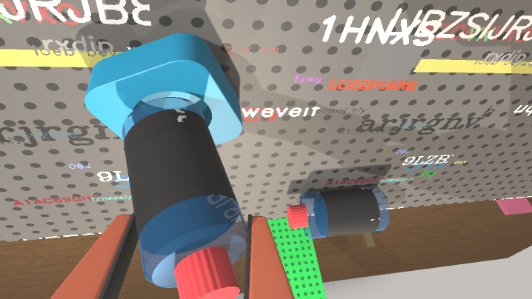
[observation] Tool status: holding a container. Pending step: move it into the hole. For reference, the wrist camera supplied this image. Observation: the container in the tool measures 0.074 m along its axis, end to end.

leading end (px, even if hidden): (163, 124)
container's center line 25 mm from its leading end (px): (176, 169)
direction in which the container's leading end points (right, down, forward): [-0.39, -0.64, 0.66]
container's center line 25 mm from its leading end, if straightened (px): (160, 175)
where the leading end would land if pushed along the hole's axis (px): (164, 112)
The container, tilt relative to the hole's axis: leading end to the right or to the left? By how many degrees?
13° left
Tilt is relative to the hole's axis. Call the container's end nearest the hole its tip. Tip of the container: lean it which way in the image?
Right
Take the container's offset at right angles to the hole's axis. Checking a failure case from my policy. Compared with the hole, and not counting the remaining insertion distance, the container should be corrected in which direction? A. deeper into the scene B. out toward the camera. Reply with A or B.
A
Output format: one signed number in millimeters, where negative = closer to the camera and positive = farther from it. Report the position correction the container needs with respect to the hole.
4
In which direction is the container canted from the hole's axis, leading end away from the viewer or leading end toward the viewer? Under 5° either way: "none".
away
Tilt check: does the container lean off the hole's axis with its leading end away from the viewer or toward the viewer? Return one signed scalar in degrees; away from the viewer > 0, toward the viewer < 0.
7
